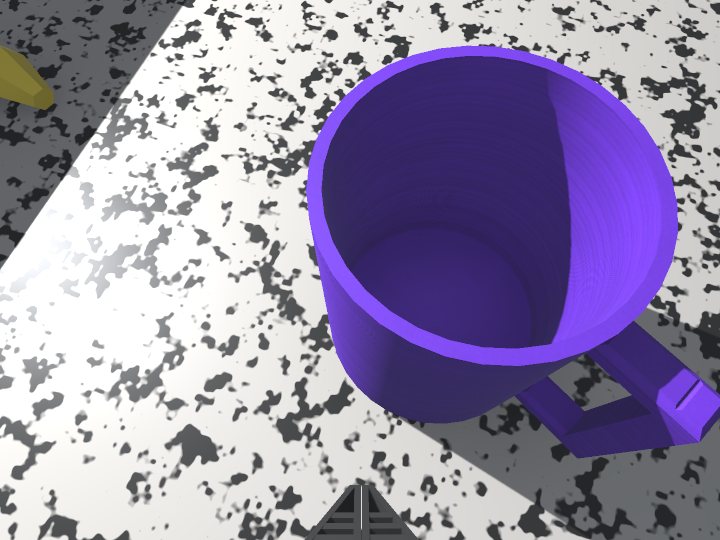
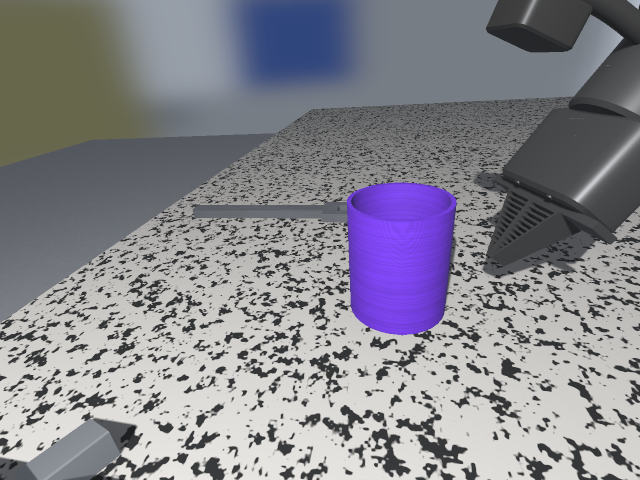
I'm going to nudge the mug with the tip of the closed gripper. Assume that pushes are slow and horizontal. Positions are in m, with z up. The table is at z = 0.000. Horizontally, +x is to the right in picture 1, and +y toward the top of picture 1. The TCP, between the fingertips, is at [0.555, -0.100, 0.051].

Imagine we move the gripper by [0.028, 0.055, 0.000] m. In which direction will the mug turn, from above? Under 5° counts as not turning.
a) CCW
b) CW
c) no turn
c

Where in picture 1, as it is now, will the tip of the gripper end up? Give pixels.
[451, 315]

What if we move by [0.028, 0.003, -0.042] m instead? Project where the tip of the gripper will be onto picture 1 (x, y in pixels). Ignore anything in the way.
[441, 497]

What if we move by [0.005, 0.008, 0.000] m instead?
[378, 480]

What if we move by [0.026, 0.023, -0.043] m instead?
[432, 436]

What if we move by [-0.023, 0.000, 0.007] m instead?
[270, 512]

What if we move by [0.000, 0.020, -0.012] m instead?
[361, 436]

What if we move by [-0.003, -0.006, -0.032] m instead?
[351, 526]
